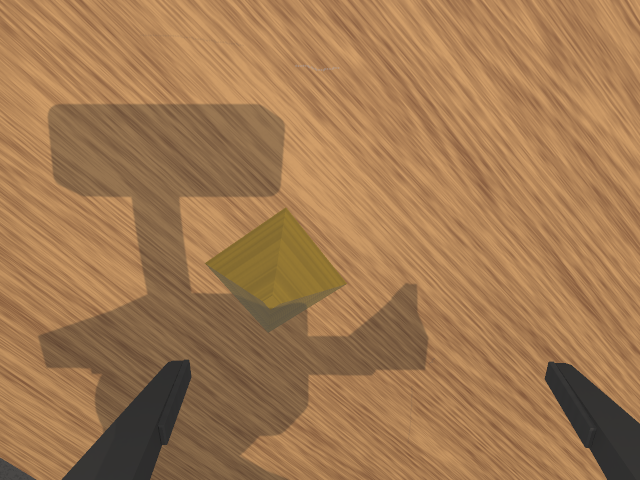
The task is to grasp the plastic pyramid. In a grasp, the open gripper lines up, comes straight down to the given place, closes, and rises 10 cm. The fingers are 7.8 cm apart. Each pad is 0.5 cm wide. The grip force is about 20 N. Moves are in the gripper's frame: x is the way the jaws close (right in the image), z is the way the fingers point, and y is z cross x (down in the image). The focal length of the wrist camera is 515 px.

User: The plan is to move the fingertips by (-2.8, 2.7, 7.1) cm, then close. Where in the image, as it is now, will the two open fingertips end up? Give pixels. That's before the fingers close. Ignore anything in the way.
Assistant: (167, 303) and (380, 304)

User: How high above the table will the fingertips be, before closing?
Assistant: 0.7 cm

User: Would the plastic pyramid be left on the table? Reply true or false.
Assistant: true

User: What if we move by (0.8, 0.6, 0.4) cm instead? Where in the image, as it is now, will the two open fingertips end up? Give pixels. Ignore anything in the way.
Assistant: (231, 378) and (567, 380)

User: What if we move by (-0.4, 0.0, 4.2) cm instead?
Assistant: (210, 277) and (475, 278)

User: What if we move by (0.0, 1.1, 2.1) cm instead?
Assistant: (213, 349) and (507, 351)

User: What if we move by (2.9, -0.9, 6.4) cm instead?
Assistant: (324, 220) and (563, 221)

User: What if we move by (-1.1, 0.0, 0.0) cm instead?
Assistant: (140, 367) and (495, 369)

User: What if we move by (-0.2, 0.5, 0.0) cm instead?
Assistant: (183, 386) and (531, 388)
